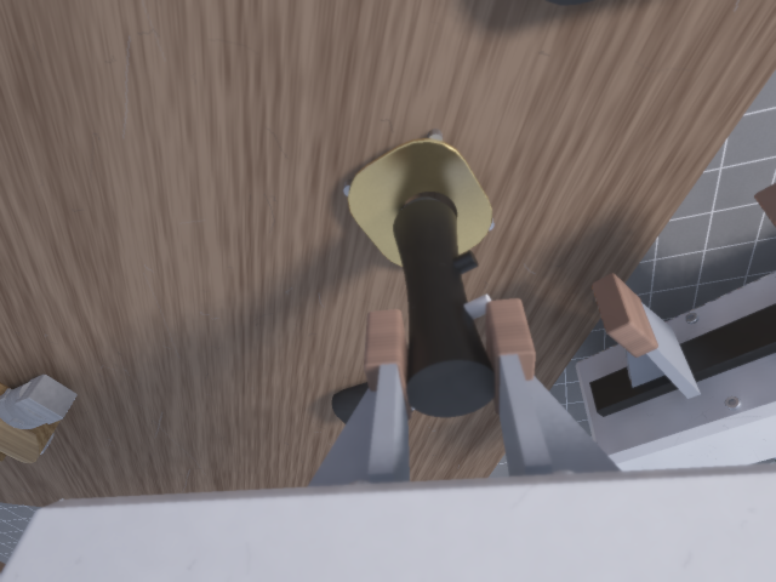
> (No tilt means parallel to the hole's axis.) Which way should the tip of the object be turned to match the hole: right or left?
Right
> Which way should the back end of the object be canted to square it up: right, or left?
It should be canted left.
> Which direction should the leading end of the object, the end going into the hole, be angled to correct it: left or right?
right
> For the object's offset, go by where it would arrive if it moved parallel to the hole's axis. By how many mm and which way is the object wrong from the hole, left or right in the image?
2 mm left
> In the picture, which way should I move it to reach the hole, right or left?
right
